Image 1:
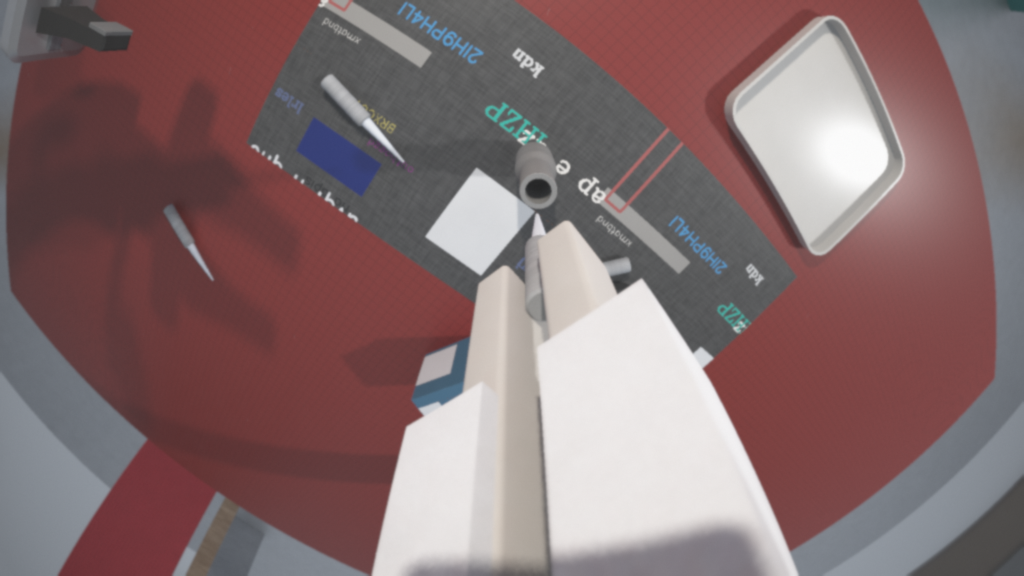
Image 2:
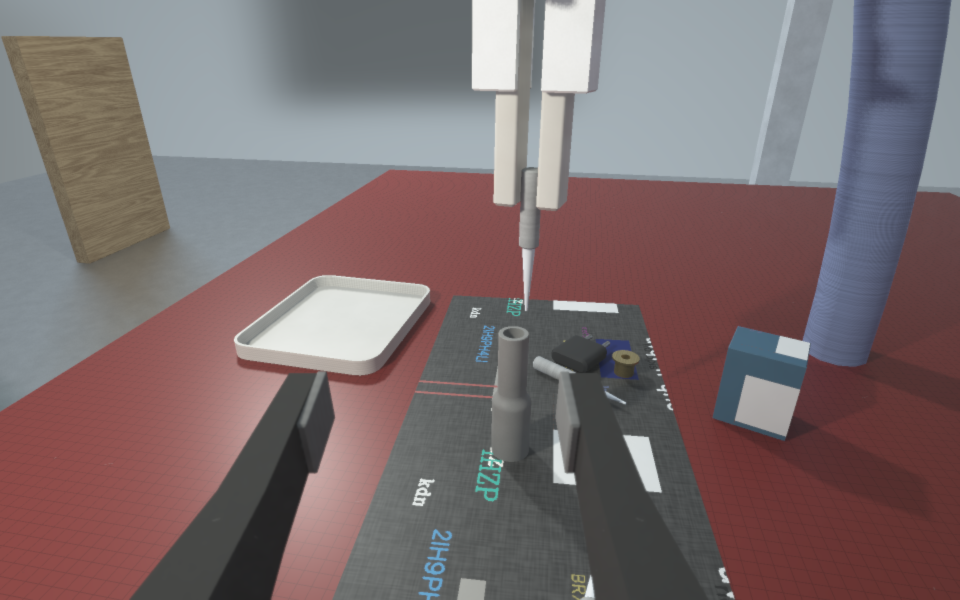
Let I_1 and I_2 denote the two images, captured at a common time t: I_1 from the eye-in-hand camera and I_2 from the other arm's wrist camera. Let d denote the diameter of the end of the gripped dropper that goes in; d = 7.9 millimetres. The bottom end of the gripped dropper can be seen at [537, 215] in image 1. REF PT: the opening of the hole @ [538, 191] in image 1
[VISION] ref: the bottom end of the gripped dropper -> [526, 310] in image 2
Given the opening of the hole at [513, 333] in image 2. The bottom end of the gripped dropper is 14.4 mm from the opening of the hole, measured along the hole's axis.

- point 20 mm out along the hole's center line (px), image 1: [539, 201]
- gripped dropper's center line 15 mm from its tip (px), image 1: [538, 225]
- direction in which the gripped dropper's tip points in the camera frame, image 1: [0.03, -0.46, 0.89]
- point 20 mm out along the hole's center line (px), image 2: [514, 304]
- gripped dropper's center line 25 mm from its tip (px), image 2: [527, 273]
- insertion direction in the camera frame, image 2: [0.00, 0.90, 0.43]
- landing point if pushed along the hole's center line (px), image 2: [525, 330]
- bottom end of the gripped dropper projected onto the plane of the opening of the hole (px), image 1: [536, 206]

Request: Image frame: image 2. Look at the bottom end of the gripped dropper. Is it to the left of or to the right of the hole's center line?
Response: right

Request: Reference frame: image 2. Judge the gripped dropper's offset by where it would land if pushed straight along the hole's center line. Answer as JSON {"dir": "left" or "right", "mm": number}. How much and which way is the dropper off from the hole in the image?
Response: {"dir": "right", "mm": 7}

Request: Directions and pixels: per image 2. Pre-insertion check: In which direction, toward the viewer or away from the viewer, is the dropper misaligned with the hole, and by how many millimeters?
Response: Away from the viewer, 4 mm

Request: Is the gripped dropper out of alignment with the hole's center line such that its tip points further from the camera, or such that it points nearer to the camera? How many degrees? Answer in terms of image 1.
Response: 0.0 degrees
